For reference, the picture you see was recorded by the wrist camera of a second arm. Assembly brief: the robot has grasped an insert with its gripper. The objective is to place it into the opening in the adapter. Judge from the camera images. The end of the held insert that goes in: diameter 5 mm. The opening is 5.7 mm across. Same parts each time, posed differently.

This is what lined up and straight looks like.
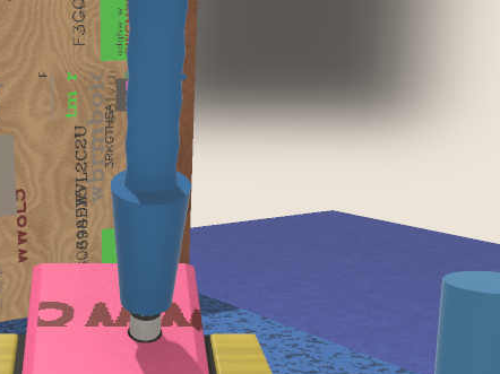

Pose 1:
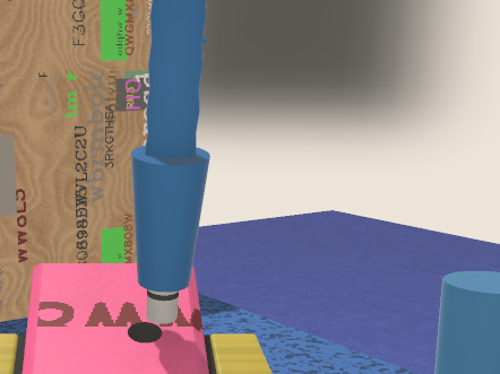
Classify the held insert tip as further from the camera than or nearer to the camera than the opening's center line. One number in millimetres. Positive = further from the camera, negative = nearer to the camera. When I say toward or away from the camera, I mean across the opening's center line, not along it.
0.6
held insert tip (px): [161, 317]

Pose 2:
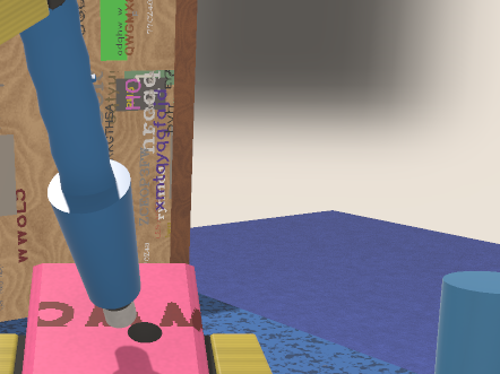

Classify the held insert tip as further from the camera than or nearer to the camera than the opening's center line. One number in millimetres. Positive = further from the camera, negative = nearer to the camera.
-1.7
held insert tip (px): [121, 317]

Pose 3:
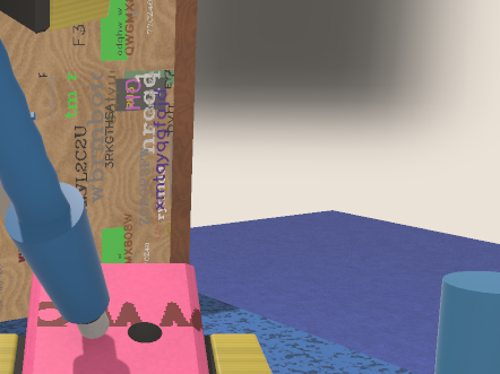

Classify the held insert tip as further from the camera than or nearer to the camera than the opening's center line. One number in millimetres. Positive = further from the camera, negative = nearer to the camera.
-0.6
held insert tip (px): [94, 326]

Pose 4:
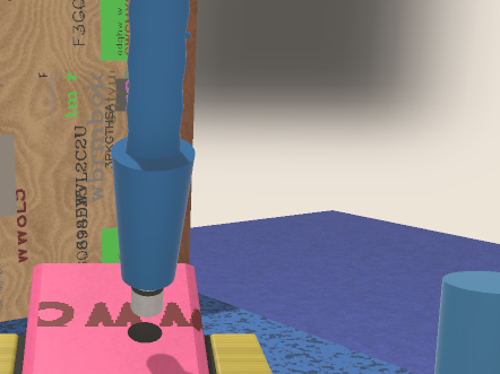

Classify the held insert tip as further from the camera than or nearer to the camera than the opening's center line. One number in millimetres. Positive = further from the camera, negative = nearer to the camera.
-2.0
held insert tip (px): [146, 308]
